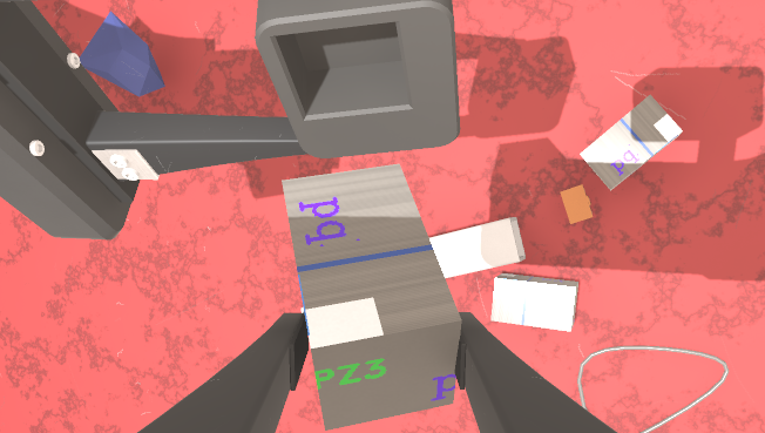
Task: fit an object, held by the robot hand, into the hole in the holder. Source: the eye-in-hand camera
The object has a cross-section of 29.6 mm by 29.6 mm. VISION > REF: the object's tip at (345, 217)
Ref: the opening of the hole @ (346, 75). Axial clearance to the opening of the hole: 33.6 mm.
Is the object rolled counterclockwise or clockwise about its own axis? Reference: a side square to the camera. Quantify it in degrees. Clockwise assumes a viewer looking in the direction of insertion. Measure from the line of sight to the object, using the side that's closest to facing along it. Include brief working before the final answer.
Across its tip, its midline runs from (289, 226) to (399, 209)
Square to the camera, that would run from (291, 231) to (399, 203)
So it's rolled about 8° clockwise
Final answer: clockwise, 8 deg

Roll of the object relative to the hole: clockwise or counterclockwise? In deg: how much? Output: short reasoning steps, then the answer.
Across its tip, its midline runs from (289, 226) to (399, 209)
Matched to the hole, that would run from (291, 232) to (399, 202)
So it's rolled about 9° clockwise
Final answer: clockwise, 9 deg

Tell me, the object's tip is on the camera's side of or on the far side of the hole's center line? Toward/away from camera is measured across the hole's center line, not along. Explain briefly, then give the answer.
Tip at (345, 217), hole at (346, 75)
Gap along the axis ≈ 33.6 mm
Pushed straight in, it lands at (345, 116)
Its miss has a component of 41.1 px away from the camera
Scale that way ≈ 2.49 px/mm
Offset = 41.1 / 2.49 = 16.5 mm
Final answer: far side

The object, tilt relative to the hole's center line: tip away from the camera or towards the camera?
away

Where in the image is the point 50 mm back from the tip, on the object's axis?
(386, 367)

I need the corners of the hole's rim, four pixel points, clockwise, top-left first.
(274, 39), (395, 24), (409, 107), (306, 118)

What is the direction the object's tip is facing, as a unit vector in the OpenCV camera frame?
[-0.24, -0.70, 0.67]

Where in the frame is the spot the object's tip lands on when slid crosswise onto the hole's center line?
(347, 182)

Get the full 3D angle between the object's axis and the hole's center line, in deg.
22 deg
